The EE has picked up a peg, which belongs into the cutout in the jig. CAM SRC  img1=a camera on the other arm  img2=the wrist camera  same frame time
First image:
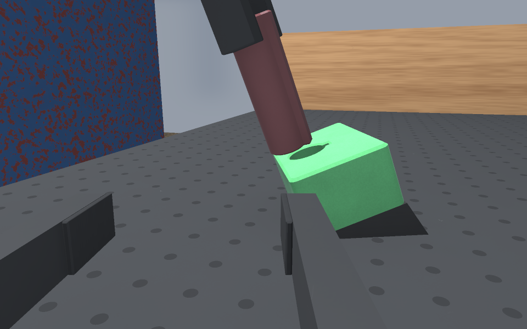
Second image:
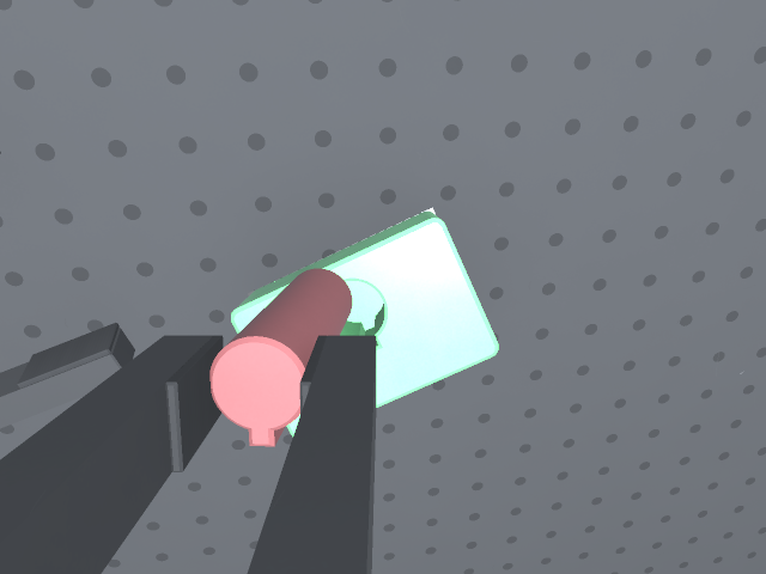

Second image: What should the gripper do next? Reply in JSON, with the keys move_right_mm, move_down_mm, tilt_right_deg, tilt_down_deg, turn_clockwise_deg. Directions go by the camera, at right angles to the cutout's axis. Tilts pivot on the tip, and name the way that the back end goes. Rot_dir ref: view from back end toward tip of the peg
{"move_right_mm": 9.9, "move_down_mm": 5.9, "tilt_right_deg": 5, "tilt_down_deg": -2, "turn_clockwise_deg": -25}
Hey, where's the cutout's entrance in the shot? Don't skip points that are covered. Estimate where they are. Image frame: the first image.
[306, 151]
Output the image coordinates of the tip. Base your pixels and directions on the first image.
[288, 147]
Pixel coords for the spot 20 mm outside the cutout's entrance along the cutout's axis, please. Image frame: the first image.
[295, 119]
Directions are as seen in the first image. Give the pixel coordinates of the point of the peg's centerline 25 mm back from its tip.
[273, 105]
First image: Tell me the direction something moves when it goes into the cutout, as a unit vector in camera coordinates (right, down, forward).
[0.35, 0.90, 0.26]
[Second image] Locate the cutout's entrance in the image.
[352, 312]
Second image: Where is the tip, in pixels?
[320, 300]
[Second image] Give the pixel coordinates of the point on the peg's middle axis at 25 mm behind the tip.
[303, 322]
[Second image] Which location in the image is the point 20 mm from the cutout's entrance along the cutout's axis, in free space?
[349, 328]
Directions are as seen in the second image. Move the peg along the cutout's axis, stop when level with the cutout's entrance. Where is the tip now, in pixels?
[322, 295]
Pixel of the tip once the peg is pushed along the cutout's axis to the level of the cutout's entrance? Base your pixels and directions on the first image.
[292, 159]
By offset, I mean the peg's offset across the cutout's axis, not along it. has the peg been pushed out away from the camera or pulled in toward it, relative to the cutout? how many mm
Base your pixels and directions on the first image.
pulled in toward the camera, 7 mm
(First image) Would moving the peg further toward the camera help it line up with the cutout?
No
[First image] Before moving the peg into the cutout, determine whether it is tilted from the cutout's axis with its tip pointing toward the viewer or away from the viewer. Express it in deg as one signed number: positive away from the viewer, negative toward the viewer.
5
